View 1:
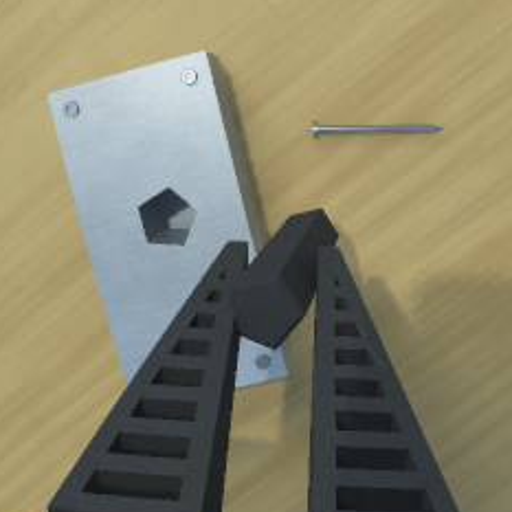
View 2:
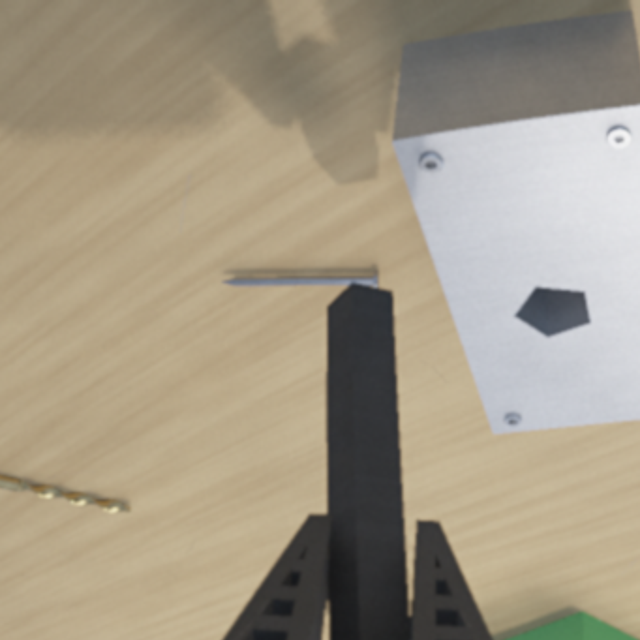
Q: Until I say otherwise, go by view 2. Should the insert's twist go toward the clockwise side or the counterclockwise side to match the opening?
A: counterclockwise

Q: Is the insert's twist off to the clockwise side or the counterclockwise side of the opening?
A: clockwise

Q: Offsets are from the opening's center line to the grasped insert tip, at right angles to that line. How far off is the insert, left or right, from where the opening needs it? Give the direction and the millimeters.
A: 37.4 mm left

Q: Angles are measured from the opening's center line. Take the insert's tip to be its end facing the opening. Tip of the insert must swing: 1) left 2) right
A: 2

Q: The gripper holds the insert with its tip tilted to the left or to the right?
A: The tip is tilted to the left.

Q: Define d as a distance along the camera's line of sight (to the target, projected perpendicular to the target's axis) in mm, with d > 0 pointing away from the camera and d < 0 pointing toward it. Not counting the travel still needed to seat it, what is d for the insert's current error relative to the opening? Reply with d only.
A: -3.1
